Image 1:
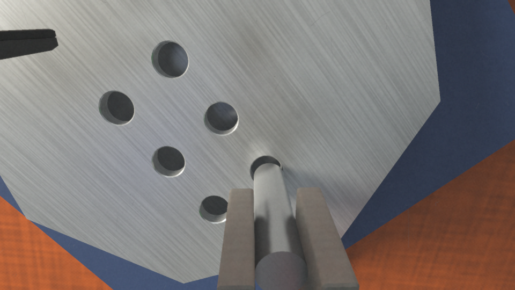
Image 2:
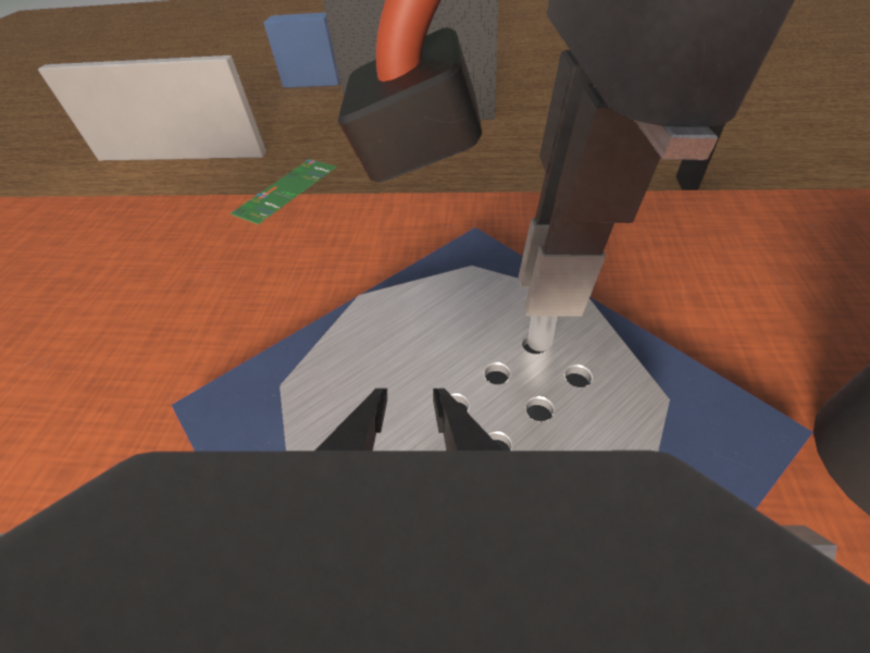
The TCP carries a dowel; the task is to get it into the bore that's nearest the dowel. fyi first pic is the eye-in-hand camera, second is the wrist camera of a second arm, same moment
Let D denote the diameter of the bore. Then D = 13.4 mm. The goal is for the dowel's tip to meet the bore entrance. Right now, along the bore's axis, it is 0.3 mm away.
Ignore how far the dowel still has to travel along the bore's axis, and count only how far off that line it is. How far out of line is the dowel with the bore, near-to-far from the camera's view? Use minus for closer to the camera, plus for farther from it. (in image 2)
+2 mm

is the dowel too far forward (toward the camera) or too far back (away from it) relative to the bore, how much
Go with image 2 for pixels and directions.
too far back, 2 mm
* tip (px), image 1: x=268, y=177

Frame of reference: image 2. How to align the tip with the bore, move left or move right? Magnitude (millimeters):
left, 2 mm

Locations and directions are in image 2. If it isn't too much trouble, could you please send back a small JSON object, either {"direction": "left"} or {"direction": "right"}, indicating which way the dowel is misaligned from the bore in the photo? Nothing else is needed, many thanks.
{"direction": "right"}
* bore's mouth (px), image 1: x=266, y=171
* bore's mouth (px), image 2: x=535, y=344
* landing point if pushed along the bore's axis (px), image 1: x=268, y=177
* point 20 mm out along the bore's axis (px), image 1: x=268, y=192
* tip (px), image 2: x=539, y=342
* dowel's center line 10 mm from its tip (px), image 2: x=541, y=329
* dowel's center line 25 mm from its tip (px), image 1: x=272, y=206
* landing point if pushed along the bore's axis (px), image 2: x=539, y=342
